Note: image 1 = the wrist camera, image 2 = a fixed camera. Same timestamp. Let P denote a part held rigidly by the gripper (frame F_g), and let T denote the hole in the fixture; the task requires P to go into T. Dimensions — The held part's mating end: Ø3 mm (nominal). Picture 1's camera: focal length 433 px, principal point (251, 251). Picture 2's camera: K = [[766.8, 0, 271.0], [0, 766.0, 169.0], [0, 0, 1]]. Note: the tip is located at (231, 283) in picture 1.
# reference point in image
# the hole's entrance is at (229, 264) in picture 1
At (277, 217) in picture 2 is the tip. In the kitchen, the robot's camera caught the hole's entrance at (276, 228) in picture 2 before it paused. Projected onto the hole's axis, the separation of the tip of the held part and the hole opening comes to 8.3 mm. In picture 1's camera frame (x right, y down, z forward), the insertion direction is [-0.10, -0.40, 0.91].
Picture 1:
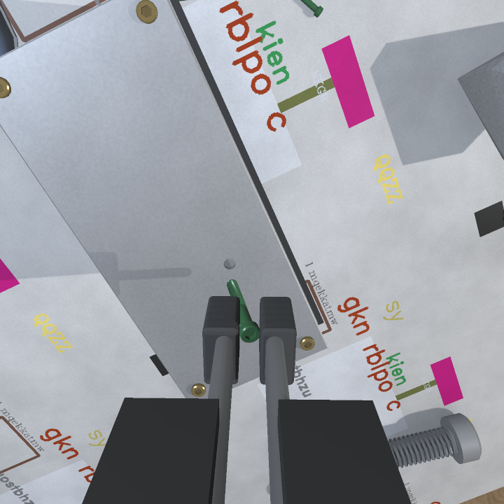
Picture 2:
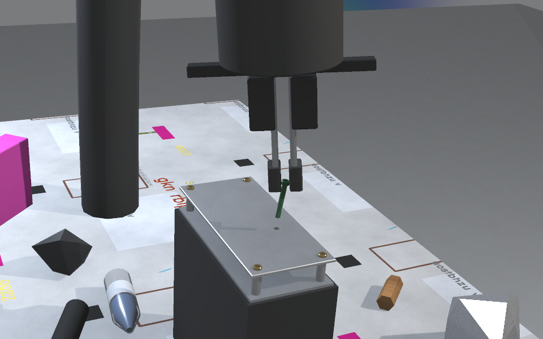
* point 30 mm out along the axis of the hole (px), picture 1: (236, 321)
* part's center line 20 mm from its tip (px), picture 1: (247, 326)
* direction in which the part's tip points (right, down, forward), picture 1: [-0.22, -0.42, 0.88]
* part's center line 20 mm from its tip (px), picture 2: (284, 185)
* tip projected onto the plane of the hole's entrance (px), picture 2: (276, 230)
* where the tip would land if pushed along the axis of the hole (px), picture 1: (230, 270)
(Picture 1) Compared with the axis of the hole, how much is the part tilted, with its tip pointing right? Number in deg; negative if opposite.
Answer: -6.9
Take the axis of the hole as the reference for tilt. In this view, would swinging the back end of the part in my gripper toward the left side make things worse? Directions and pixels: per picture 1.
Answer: No
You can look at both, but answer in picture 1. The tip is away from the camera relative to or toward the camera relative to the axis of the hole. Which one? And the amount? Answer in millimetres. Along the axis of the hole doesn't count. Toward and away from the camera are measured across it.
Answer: away, 2.1 mm
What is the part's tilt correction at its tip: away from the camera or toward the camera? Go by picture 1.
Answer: The tip needs 2.7° away from the camera.
